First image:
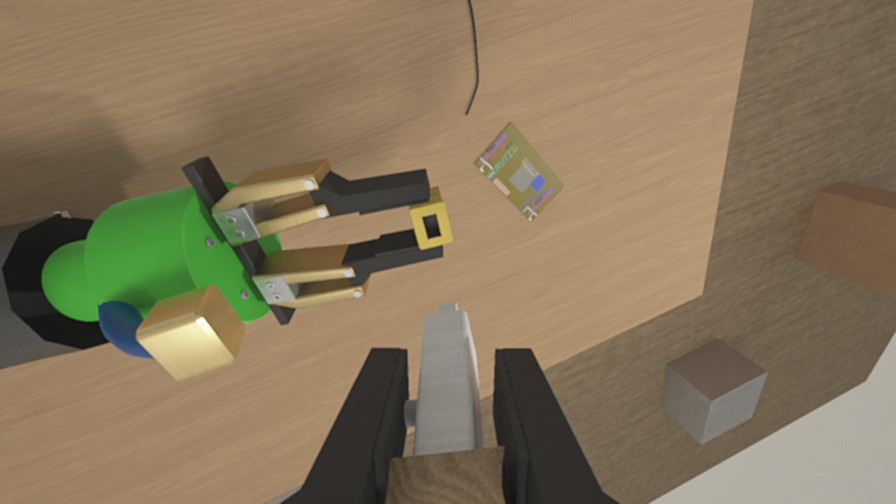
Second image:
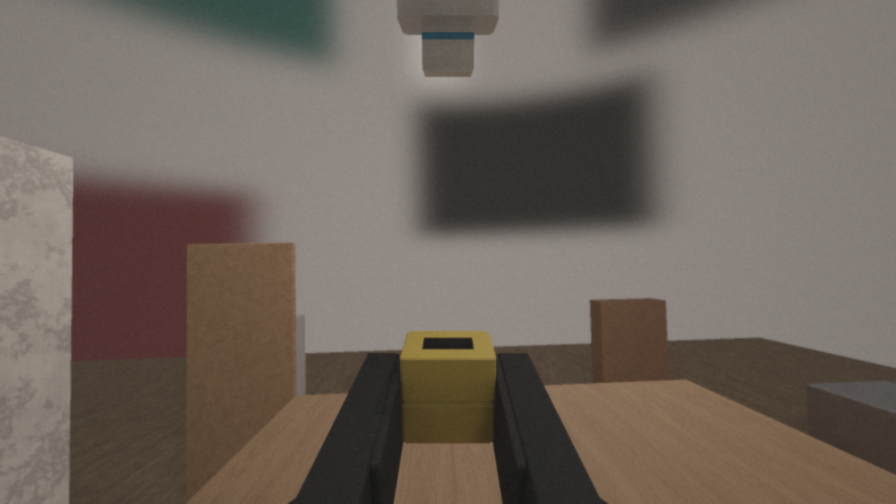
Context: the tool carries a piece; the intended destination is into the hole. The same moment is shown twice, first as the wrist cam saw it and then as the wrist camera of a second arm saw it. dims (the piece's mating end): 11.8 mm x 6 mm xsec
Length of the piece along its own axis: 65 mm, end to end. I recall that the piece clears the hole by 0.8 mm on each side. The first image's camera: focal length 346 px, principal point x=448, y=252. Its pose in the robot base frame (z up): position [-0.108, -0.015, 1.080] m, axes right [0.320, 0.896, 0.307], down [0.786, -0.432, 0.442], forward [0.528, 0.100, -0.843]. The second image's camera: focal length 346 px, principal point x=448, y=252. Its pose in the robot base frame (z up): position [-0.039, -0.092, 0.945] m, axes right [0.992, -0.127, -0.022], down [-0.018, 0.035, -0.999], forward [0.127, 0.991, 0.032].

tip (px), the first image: x=450, y=315
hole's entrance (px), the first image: x=431, y=226
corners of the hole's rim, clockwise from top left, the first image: x=421, y=216, x=436, y=213, x=441, y=236, x=427, y=239
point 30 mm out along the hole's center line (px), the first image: x=438, y=257
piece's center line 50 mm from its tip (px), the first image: x=452, y=472
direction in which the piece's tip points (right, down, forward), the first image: [0.00, -0.54, 0.84]
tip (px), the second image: x=448, y=74
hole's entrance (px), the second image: x=448, y=343
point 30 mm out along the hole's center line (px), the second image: x=448, y=231
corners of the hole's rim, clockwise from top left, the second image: x=423, y=337, x=472, y=337, x=474, y=349, x=421, y=349
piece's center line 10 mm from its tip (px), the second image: x=448, y=26
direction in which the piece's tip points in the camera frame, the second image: [0.00, 0.96, 0.29]
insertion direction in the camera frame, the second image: [0.00, 0.99, 0.15]
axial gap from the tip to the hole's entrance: 67.4 mm
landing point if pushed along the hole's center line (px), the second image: x=448, y=343
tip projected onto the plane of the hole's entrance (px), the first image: x=431, y=226
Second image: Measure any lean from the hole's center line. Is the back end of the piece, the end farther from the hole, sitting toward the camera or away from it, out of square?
Toward the camera
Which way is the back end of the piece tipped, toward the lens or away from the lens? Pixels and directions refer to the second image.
Toward the lens
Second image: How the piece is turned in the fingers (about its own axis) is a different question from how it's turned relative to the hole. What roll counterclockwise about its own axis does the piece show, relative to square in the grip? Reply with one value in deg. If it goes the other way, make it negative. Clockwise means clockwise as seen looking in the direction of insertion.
11.1
